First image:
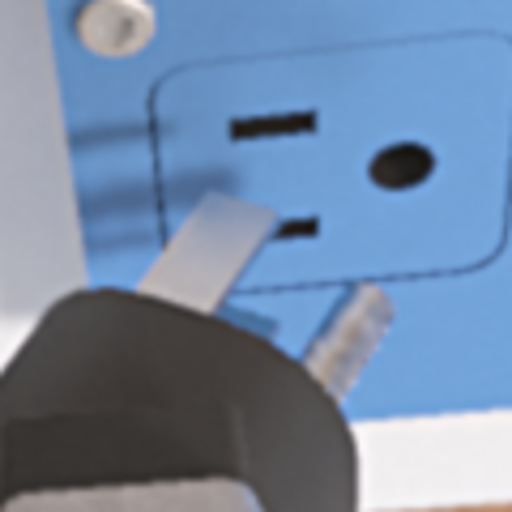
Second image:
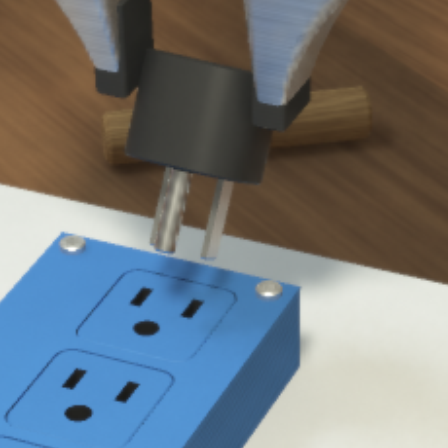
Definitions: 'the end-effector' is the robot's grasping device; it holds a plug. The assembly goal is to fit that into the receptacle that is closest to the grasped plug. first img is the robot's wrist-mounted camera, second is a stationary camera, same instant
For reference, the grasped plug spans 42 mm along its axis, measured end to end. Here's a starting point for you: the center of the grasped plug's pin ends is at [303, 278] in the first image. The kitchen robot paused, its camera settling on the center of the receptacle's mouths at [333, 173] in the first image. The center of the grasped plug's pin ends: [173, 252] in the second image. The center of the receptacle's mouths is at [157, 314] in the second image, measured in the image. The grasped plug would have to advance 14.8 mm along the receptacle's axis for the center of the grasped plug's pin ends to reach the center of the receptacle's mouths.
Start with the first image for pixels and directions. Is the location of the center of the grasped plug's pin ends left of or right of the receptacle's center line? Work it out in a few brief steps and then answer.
Tip at [303, 278], receptacle at [333, 173]
Gap along the axis ≈ 14.8 mm
Pushed straight in, it lands at [286, 156]
Its miss has a component of 43.9 px left
Scale that way ≈ 11.63 px/mm
Offset = 43.9 / 11.63 = 3.8 mm
Answer: left

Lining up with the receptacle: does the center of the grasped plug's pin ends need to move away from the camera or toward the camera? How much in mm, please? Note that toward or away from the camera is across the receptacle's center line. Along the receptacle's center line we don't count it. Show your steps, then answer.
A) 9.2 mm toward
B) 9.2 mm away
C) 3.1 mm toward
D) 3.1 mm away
The first image: tip at [303, 278], receptacle at [333, 173]
The second image: tip at [173, 252], receptacle at [157, 314]
Let g be the gap along the axis, d the offset away from the first image's camera, and s the offset to the right in the first image
s ≈ -3.8 mm
In the first image it looks 8.0 mm out along the axis: 0.69 g + 0.72 d + 0.01 s = 8.0
In the second image it looks 4.2 mm across the axis (right is positive): -0.94 d - 0.35 s = 4.2
Solving: g = 14.8 mm, d = -3.1 mm
Answer: D

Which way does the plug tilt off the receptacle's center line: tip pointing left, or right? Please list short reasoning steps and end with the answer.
Tip at [303, 278]
10 mm back along its center line: [249, 360]
If it were straight, that would be at [316, 370]
The difference has a component of 65.2 px left
At about 12.79 px/mm, that's 65.2 / 12.79 = 5.1 mm
Its tail end leans asin(5.1 / 10) = 31° that way, so its tip points right
Answer: right

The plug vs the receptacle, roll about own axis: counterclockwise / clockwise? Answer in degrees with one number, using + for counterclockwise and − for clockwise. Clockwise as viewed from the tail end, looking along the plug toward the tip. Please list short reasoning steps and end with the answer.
Across its tip, its midline runs from [214, 249] to [397, 309]
Matched to the receptacle, that would run from [214, 251] to [397, 307]
So it's rolled about 1° clockwise
Answer: -1
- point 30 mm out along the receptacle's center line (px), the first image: [376, 437]
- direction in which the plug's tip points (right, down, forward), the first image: [0.53, -0.69, 0.50]
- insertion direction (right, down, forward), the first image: [0.02, -0.77, 0.64]
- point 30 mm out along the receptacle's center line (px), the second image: [153, 200]
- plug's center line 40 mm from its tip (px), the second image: [213, 74]
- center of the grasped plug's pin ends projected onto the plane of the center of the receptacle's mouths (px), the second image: [175, 307]

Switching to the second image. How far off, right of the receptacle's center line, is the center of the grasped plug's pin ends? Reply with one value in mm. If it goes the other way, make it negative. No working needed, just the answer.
4.2

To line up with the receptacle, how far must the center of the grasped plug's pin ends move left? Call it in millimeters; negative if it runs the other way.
4.2
